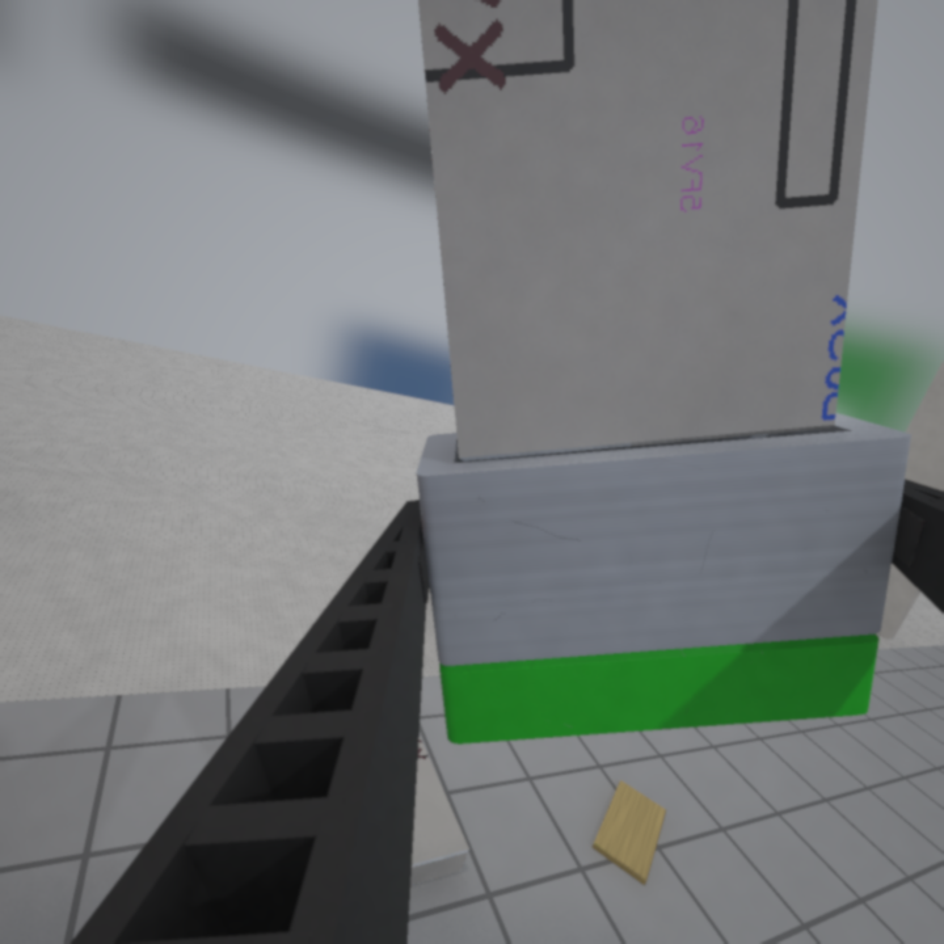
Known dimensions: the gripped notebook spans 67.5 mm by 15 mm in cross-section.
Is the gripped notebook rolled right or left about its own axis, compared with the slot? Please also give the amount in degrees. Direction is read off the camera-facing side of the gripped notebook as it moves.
Right, 2 deg
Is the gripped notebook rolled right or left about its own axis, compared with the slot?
Right
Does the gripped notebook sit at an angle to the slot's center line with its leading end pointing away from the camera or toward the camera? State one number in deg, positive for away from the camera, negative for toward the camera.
-1
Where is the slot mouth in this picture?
(636, 435)
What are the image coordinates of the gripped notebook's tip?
(634, 437)
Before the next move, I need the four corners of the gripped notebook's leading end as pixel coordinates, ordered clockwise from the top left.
(459, 444), (784, 416), (829, 428), (461, 461)
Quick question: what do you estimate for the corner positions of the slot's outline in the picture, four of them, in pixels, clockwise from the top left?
(456, 439), (792, 411), (852, 430), (454, 463)
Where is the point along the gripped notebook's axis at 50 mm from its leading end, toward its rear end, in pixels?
(634, 143)
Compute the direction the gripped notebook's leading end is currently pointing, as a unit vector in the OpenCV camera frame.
[0.08, 0.96, 0.27]
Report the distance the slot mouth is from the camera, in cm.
11.1 cm
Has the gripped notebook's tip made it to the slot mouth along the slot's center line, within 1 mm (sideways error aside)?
Yes
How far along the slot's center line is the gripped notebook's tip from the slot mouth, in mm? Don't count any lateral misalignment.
0.3 mm
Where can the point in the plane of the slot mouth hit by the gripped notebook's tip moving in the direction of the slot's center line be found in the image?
(634, 438)
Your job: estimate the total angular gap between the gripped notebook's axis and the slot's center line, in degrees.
1 deg
